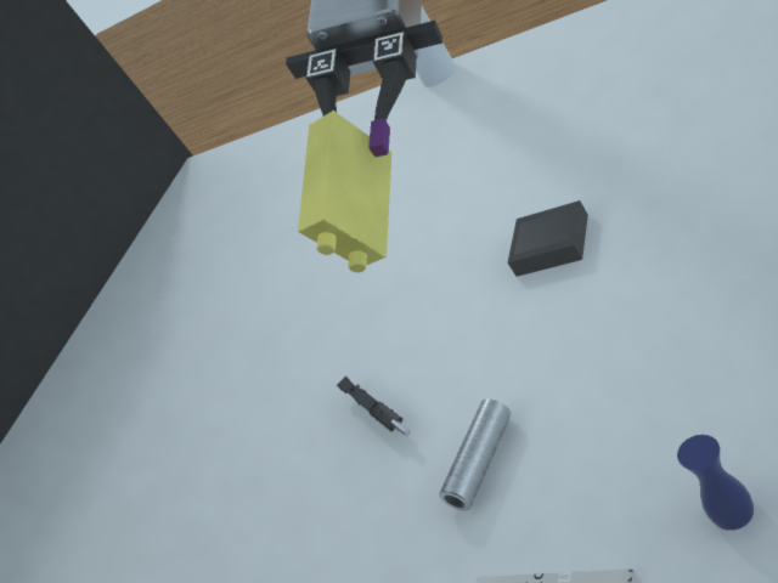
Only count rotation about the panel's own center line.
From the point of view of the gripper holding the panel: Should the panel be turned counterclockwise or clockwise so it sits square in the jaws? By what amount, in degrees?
20° counterclockwise
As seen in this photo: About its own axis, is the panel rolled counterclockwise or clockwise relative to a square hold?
counterclockwise
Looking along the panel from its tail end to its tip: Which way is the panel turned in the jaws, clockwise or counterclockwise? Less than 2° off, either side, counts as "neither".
clockwise
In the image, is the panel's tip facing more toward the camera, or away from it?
toward
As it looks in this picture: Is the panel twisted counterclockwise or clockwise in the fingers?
counterclockwise
